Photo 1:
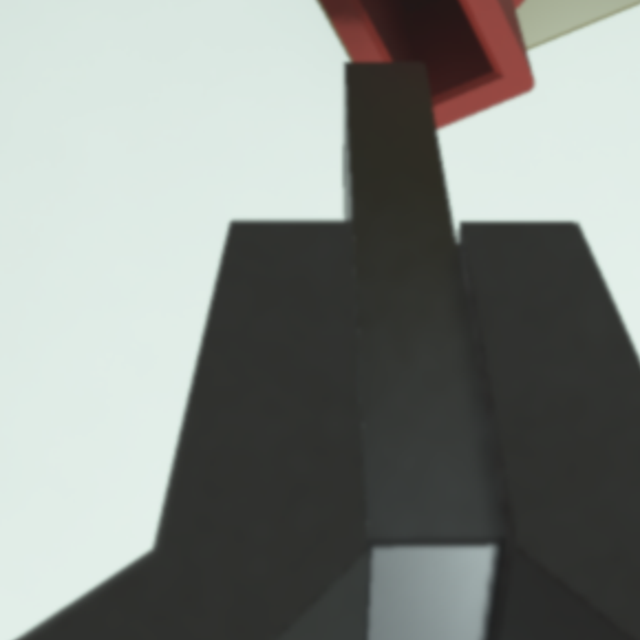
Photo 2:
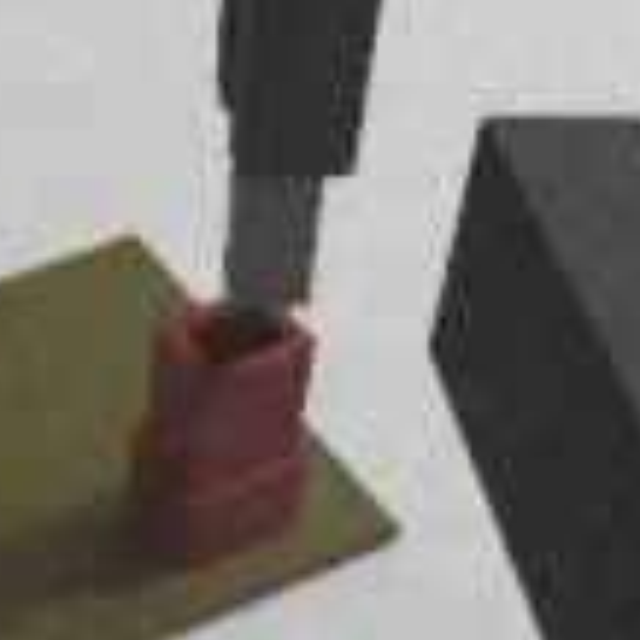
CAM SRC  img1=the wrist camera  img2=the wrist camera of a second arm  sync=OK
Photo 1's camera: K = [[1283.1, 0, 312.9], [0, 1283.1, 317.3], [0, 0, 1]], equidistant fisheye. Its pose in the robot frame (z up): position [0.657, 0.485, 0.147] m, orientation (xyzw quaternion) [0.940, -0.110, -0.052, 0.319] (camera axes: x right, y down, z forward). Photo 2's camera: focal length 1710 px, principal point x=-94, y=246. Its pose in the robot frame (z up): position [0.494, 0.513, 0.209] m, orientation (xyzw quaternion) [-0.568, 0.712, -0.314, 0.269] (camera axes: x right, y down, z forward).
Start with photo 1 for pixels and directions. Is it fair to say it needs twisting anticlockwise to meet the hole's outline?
Yes

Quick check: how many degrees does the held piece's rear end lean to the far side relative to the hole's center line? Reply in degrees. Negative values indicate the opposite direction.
-2

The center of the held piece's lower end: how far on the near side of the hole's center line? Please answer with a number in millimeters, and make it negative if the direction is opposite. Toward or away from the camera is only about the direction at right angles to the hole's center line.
-2

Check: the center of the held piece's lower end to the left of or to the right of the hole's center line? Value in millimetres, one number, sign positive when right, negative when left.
-4

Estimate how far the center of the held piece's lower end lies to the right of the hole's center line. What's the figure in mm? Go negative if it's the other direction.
-4

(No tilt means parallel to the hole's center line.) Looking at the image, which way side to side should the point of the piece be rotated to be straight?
Right
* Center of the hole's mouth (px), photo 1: x=427, y=37
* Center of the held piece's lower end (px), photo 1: x=382, y=118
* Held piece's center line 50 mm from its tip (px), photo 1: x=425, y=567
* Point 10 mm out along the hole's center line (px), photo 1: x=433, y=88
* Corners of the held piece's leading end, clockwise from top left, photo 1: x=343, y=60, x=424, y=60, x=419, y=174, x=342, y=174
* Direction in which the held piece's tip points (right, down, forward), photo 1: [0.00, -0.58, 0.81]
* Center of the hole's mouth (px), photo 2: x=235, y=332
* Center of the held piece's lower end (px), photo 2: x=265, y=293
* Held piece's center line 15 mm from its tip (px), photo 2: x=273, y=205
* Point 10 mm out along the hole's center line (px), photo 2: x=243, y=279
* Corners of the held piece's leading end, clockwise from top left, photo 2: x=222, y=278, x=301, y=276, x=309, y=308, x=227, y=310
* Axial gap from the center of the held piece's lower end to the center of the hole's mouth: 11 mm
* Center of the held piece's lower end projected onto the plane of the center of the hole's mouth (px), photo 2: x=255, y=353
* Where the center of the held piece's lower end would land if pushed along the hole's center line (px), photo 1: x=380, y=58
